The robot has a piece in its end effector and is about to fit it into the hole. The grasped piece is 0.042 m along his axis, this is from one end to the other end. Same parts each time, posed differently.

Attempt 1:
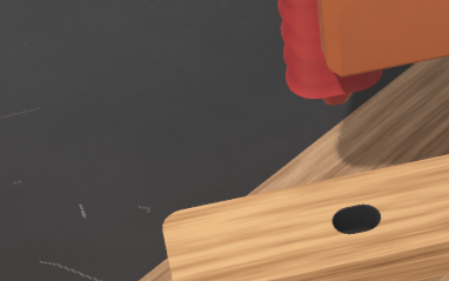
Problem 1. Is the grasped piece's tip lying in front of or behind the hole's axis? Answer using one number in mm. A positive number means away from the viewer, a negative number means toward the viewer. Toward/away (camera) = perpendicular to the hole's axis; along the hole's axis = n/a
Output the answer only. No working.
0.2

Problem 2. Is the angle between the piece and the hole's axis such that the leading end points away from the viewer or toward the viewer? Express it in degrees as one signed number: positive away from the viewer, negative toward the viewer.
0

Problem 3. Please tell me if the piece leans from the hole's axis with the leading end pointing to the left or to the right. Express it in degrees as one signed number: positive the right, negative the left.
0

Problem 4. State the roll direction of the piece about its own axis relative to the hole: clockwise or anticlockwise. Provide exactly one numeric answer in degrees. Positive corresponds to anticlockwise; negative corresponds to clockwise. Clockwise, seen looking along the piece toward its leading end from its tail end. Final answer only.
0
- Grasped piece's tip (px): (336, 98)
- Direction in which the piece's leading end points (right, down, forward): [0.03, 0.75, 0.66]

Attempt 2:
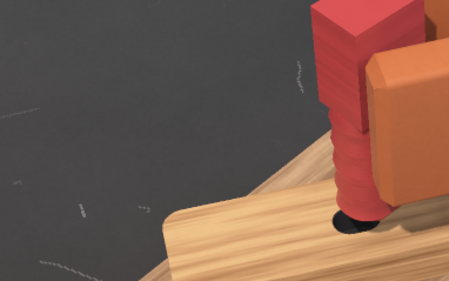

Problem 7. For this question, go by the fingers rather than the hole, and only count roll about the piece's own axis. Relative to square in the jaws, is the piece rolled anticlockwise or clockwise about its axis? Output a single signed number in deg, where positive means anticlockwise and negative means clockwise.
27

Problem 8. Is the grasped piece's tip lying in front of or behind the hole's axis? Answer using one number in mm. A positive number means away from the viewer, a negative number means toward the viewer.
-1.6

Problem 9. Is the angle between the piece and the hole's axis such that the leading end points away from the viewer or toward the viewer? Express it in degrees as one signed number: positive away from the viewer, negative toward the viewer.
0

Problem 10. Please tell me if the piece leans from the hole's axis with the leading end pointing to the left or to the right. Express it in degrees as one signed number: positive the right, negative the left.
0

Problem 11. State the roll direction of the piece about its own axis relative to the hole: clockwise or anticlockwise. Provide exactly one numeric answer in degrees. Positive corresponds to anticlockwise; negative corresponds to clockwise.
29
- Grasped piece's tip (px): (381, 212)
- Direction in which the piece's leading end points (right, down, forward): [0.03, 0.75, 0.66]

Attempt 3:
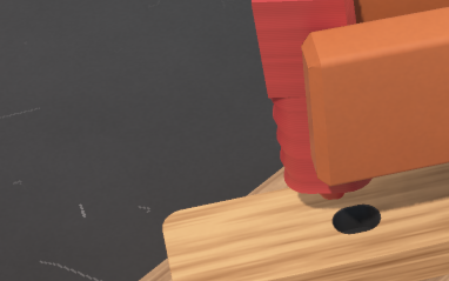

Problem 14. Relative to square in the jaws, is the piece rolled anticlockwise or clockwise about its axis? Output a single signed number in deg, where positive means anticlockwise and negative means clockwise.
-16

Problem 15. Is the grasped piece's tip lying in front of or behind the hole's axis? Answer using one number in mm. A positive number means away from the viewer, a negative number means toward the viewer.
1.3

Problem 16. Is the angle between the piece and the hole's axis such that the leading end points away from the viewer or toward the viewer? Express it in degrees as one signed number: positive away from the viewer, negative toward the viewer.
0

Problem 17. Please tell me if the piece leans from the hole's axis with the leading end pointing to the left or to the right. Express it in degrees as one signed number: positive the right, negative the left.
2

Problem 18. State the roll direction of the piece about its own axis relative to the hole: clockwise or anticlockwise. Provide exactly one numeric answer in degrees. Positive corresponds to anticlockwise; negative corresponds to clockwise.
-17
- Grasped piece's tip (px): (332, 193)
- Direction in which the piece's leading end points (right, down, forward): [0.07, 0.75, 0.65]

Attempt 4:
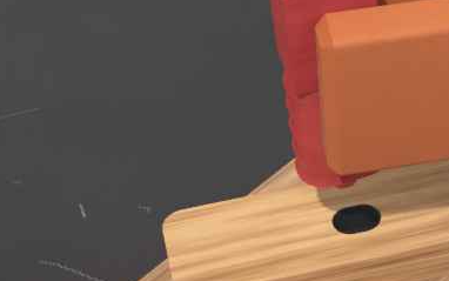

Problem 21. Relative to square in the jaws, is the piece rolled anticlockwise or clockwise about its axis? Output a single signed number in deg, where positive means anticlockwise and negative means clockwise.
7

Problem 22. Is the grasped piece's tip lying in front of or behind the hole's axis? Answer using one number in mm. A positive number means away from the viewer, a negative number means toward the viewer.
-2.3

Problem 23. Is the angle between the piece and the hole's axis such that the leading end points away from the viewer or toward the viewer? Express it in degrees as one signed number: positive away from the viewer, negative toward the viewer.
2

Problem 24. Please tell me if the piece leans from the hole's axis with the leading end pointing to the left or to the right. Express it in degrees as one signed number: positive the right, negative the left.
1

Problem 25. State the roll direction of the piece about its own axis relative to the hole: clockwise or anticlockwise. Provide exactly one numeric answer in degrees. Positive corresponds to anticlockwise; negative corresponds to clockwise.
4
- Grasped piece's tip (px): (344, 181)
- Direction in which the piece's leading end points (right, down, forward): [0.05, 0.73, 0.68]

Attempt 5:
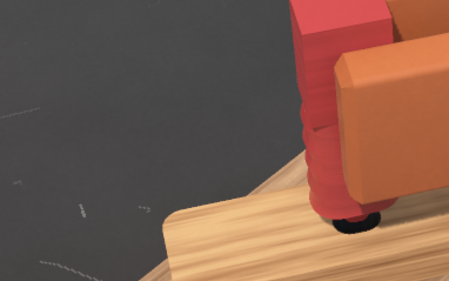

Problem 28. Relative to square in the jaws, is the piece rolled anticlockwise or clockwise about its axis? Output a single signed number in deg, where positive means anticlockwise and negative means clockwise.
0

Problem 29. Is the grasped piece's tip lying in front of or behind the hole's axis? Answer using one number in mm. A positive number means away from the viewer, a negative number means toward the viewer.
0.0

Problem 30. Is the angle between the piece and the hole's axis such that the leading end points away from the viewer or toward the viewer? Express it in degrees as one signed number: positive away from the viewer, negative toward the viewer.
0

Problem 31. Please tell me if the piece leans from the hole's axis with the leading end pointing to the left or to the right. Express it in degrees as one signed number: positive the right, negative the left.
0

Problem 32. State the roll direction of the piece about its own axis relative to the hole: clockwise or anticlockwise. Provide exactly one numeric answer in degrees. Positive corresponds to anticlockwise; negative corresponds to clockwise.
0
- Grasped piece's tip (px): (356, 215)
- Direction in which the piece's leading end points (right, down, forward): [0.03, 0.75, 0.66]

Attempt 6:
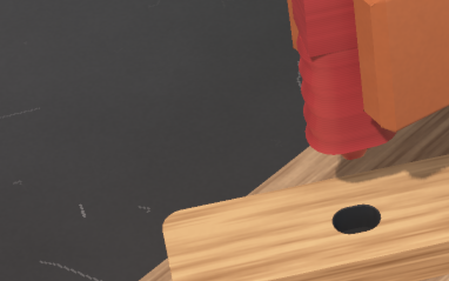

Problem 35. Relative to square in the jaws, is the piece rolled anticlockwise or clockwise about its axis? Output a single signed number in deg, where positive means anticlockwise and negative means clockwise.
-18

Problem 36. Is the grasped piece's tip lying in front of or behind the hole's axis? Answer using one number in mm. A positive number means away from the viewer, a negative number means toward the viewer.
2.8

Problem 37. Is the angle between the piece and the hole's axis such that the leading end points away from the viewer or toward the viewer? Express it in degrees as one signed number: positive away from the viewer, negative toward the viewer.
-1

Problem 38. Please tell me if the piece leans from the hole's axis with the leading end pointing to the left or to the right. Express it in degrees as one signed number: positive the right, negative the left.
0

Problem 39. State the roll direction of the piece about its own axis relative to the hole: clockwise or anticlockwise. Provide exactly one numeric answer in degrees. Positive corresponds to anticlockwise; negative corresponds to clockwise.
2
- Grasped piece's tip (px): (353, 153)
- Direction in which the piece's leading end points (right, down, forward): [0.03, 0.76, 0.64]

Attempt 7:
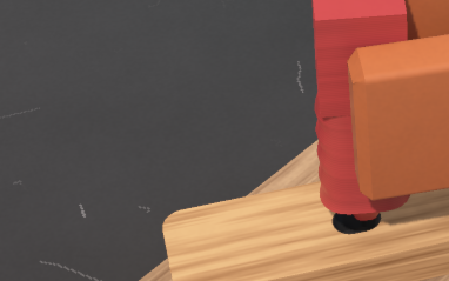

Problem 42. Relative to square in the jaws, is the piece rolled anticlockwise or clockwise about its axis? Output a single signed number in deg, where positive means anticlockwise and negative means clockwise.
-5

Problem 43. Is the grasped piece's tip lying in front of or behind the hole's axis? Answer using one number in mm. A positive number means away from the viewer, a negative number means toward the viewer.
-0.4

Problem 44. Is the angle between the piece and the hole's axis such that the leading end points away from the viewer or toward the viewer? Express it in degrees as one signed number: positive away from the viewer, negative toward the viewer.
-2

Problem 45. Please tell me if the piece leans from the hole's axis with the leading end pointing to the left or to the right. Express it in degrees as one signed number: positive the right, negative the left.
-2

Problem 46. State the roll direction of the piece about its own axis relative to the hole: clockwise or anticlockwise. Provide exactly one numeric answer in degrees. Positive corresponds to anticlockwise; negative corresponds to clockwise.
-8
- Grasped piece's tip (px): (365, 214)
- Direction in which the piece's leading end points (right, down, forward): [0.01, 0.78, 0.63]

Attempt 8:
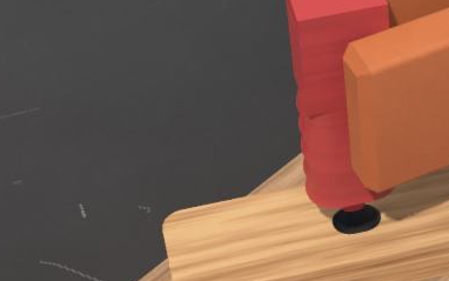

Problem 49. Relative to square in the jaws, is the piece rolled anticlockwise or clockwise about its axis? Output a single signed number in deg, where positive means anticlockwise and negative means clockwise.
-12

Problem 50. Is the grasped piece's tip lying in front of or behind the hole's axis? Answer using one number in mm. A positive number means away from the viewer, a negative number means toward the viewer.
0.1

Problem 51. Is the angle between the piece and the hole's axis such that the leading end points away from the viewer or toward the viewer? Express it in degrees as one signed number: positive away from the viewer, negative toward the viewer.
0

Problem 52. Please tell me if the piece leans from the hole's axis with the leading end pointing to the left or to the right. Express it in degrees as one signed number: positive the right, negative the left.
0

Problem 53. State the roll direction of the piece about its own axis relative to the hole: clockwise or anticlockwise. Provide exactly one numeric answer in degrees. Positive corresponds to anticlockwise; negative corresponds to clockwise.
0
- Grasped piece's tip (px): (352, 205)
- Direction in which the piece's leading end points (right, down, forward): [0.03, 0.76, 0.65]
